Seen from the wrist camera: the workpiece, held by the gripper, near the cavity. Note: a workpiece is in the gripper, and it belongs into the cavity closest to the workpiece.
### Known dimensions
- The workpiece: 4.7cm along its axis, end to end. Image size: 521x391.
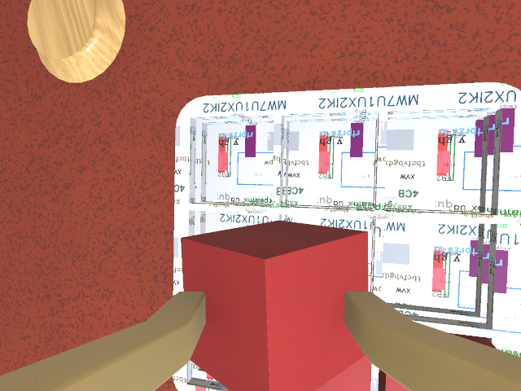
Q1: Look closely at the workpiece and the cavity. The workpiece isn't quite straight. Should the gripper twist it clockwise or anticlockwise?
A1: clockwise
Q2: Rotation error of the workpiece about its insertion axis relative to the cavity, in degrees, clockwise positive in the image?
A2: -2
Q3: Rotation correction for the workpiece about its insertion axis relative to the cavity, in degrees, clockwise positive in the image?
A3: +2
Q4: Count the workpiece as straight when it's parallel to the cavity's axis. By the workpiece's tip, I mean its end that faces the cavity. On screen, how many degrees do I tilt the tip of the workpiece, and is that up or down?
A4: 3°, down
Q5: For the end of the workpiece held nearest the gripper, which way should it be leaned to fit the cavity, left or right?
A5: right
